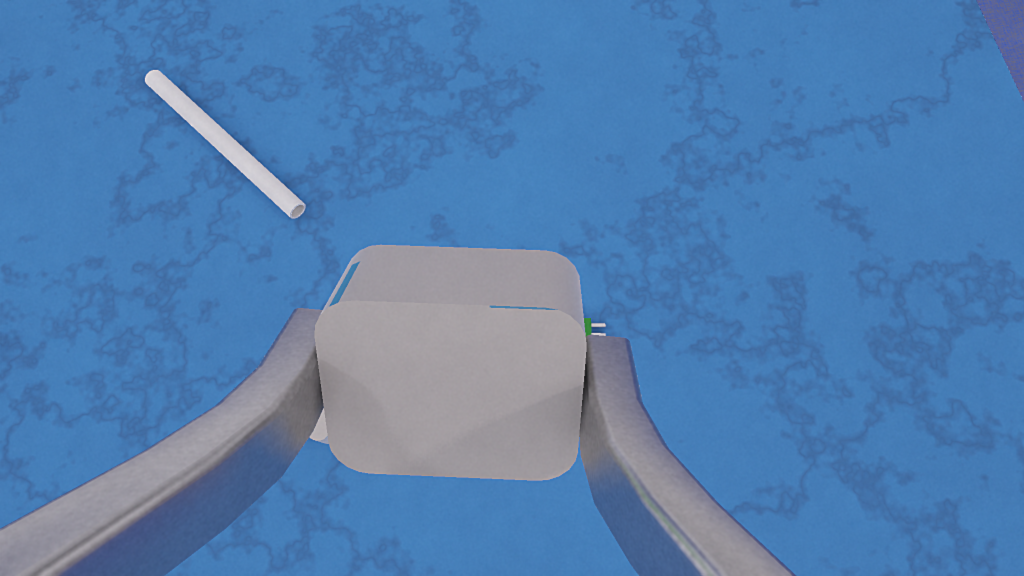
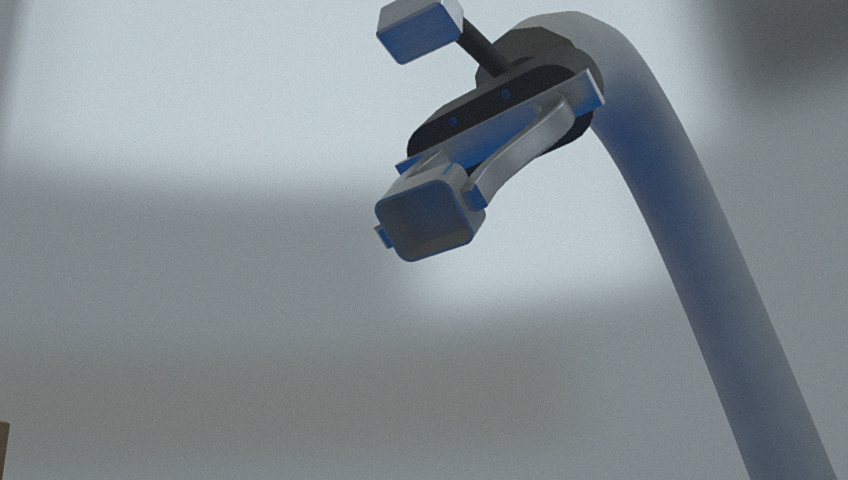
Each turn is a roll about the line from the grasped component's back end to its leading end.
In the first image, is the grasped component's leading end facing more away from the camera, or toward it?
away
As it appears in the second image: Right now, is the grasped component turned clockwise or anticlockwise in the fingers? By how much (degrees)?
4 degrees clockwise
